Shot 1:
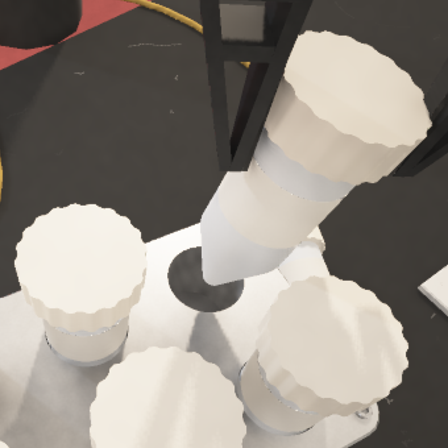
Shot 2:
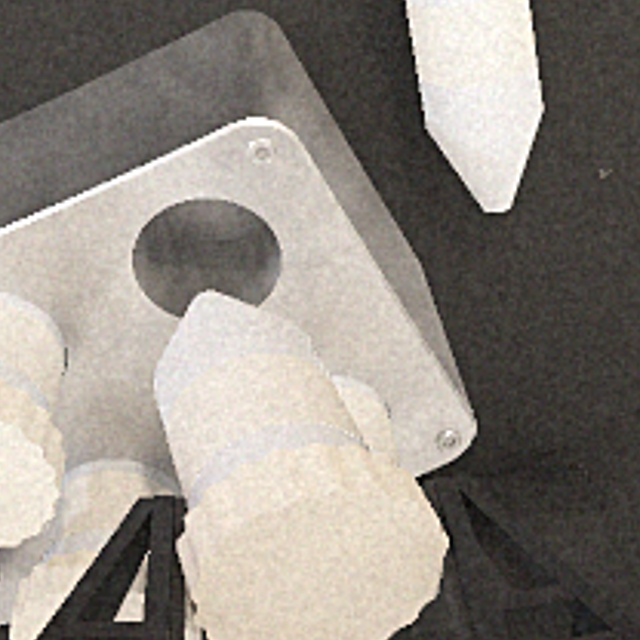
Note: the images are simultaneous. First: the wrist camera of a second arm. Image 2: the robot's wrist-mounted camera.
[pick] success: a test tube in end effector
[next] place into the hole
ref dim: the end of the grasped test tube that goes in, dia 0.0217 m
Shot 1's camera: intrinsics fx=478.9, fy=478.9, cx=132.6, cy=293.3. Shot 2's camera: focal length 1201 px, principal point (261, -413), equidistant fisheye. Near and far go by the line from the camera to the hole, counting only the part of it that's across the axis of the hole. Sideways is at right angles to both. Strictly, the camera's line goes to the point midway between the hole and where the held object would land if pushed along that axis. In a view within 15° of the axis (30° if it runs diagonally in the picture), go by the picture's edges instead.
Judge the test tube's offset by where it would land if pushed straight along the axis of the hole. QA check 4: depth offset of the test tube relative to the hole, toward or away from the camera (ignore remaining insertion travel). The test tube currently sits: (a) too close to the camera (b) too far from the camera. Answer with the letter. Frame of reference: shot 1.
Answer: a
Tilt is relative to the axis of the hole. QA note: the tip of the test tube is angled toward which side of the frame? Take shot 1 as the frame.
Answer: Left
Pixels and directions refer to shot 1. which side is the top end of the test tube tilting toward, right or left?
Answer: right
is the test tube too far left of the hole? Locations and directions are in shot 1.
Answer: no
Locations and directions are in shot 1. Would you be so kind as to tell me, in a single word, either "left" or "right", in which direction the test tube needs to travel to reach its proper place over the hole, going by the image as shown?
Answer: left
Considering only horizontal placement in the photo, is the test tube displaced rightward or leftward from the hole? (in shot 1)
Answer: It's displaced rightward.
